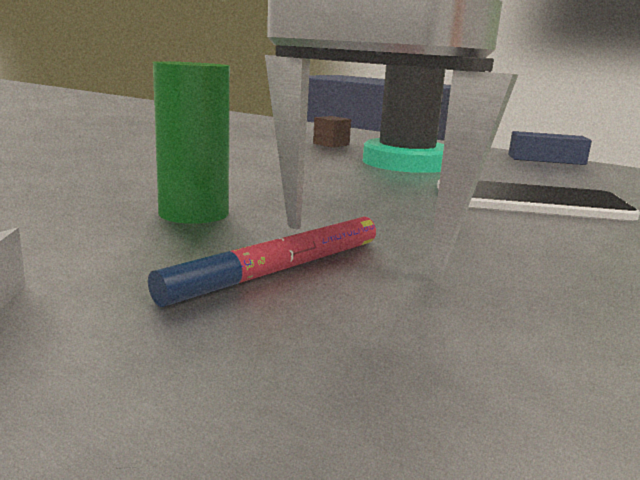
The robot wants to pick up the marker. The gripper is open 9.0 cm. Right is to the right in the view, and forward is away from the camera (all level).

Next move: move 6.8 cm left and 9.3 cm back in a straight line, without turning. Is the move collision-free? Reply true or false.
true
